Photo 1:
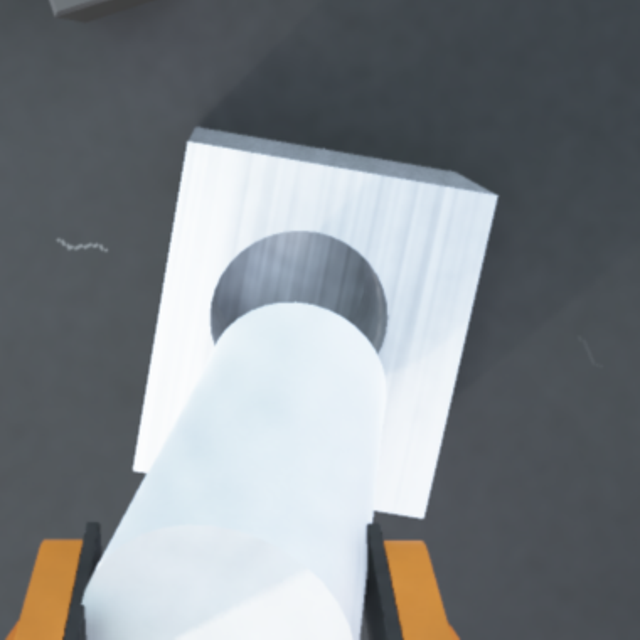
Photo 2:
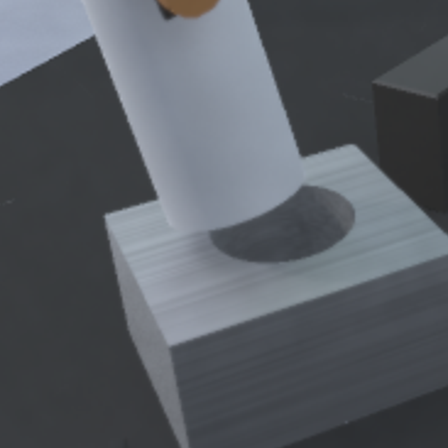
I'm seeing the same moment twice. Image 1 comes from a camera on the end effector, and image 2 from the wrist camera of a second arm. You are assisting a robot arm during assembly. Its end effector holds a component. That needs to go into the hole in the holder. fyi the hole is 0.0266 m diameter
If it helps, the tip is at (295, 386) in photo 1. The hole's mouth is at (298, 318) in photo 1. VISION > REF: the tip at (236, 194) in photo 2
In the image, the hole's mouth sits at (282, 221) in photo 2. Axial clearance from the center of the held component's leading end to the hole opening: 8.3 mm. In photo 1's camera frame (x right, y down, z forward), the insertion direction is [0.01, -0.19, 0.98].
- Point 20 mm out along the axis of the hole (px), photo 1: (308, 360)
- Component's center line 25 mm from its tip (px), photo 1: (266, 479)
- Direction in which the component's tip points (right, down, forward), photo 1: [0.20, -0.29, 0.93]
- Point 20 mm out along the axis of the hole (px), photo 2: (268, 123)
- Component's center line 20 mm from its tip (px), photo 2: (198, 91)
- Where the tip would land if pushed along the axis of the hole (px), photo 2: (242, 235)
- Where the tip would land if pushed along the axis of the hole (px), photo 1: (291, 367)
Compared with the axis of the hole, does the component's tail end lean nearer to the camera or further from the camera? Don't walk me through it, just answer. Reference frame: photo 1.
Further
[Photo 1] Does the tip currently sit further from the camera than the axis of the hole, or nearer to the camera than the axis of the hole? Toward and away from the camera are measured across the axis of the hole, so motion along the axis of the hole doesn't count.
Further
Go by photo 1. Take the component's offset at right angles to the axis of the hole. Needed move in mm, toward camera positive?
7.3 mm
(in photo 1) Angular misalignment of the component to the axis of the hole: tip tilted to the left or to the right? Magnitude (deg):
Right, 12.4°
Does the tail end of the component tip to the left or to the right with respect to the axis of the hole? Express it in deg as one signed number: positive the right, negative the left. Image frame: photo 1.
-12.4
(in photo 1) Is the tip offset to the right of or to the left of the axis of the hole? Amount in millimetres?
Left, 2.5 mm
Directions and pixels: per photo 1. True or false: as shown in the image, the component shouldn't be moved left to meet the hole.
True
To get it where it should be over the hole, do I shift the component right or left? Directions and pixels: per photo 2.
right
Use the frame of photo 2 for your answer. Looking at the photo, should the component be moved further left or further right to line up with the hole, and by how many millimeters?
Further right, 7.3 mm
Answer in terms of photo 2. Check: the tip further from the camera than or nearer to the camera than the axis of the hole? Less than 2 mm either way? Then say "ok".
Nearer
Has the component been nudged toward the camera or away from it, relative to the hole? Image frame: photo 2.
Toward it
